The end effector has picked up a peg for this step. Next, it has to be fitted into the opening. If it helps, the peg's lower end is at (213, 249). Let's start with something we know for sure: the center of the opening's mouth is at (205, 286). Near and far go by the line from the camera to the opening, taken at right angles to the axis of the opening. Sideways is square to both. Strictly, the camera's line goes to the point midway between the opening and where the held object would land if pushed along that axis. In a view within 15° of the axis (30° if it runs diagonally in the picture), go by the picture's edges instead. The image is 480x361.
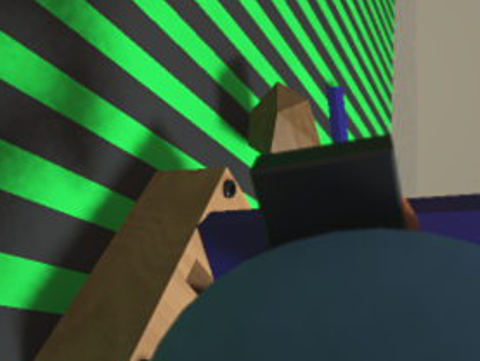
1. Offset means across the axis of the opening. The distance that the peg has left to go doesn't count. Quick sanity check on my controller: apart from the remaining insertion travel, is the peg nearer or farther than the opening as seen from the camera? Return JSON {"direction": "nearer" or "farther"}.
{"direction": "nearer"}
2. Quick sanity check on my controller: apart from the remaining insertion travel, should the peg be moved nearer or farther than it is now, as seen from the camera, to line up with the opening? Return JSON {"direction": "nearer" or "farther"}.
{"direction": "farther"}
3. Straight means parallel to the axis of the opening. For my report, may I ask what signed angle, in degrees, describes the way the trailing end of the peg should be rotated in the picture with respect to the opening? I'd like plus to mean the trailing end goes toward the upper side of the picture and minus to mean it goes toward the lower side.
-2.1°
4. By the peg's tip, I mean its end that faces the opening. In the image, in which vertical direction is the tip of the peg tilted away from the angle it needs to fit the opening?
Down
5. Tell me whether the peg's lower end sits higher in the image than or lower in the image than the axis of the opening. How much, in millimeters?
Higher, 10.1 mm
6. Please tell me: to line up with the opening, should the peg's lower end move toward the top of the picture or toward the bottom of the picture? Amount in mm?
Down, 10.1 mm
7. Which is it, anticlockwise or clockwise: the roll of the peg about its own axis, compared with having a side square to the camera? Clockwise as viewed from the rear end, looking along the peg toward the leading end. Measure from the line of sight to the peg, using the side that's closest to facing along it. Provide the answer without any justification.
Anticlockwise
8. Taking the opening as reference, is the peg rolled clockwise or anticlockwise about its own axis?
Clockwise
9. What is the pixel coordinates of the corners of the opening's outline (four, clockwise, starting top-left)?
(196, 257), (222, 290), (213, 313), (185, 281)
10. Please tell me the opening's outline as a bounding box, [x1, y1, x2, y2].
[185, 257, 222, 313]
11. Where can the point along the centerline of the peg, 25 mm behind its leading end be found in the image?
(296, 246)
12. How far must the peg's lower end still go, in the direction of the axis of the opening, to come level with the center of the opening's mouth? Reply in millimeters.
16.7 mm
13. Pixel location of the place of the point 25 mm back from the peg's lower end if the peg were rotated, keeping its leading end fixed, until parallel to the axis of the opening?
(296, 249)
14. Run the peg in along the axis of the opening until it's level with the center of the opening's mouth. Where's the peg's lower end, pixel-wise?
(163, 249)
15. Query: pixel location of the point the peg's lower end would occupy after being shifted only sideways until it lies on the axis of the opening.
(251, 287)
